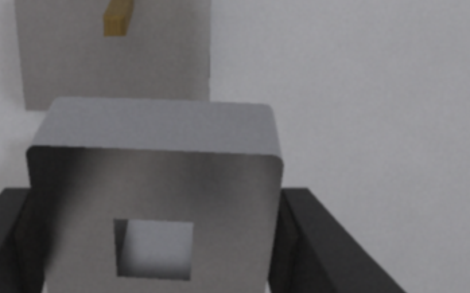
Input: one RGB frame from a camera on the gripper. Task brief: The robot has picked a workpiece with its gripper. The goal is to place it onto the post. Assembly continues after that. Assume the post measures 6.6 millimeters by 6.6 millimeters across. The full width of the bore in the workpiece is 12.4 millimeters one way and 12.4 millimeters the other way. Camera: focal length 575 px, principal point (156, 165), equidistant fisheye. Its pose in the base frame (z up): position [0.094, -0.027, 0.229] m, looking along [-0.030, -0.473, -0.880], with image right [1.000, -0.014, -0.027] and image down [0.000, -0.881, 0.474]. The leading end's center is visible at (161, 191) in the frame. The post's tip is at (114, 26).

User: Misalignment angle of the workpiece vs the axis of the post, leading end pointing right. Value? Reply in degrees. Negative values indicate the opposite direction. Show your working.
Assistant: Leading end at (161, 191)
10 mm back along its center line: (156, 225)
If it were straight, that would be at (160, 222)
The difference has a component of 2.9 px left
At about 5.88 px/mm, that's 2.9 / 5.88 = 0.5 mm
Its rear end leans asin(0.5 / 10) = 3° that way, so its leading end points right
So: +3
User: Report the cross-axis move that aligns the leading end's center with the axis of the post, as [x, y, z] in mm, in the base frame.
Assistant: [-15.2, 12.1, 0.0]
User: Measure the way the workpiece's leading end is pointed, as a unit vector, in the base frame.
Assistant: [0.06, 0.07, -1.00]
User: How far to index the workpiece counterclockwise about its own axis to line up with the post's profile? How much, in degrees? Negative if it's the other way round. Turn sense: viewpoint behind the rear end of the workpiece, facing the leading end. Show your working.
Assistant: Across its leading end, its midline runs from (61, 186) to (264, 196)
Matched to the post, that would run from (61, 187) to (264, 195)
So it's rolled about 1° clockwise
So: +1
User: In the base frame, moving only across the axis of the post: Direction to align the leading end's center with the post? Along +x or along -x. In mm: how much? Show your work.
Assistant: Move right ≈ -17.3 mm, along [0.98, -0.20, 0.00]
Move farther from the camera ≈ -8.8 mm, along [-0.20, -0.98, 0.00]
x: -17.3 × 0.98 + -8.8 × -0.2 = -15.2 mm
So: 15.2 mm -x
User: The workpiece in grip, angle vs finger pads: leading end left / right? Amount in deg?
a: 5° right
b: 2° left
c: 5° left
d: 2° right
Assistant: a
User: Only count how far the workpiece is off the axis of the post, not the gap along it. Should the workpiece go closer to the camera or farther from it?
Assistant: Closer
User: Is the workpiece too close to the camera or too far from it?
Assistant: Too far
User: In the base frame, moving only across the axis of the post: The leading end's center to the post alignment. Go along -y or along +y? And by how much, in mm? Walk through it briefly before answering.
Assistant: Move right ≈ -17.3 mm, along [0.98, -0.20, 0.00]
Move farther from the camera ≈ -8.8 mm, along [-0.20, -0.98, 0.00]
y: -17.3 × -0.2 + -8.8 × -0.98 = 12.1 mm
So: 12.1 mm +y
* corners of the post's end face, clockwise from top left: (106, 19), (121, 19), (122, 34), (106, 34)
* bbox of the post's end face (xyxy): [106, 19, 122, 34]
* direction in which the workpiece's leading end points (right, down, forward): [0.09, -0.53, 0.84]
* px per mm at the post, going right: 3.4
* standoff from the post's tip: 74.2 mm
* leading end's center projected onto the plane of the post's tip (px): (166, 64)
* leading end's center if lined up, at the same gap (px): (74, 132)
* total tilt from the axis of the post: 5°
